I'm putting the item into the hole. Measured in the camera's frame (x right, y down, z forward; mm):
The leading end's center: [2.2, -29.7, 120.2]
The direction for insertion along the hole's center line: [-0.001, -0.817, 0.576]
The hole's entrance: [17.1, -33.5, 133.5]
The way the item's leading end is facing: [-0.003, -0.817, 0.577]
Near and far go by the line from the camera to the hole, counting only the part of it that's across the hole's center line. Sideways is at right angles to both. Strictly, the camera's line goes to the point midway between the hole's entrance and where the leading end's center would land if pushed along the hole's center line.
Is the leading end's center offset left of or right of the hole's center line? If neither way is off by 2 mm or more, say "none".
Left

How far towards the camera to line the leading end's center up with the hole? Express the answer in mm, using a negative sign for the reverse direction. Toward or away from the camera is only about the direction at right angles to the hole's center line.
-10.3

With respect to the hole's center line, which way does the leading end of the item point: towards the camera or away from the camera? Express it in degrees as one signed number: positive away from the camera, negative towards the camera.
0
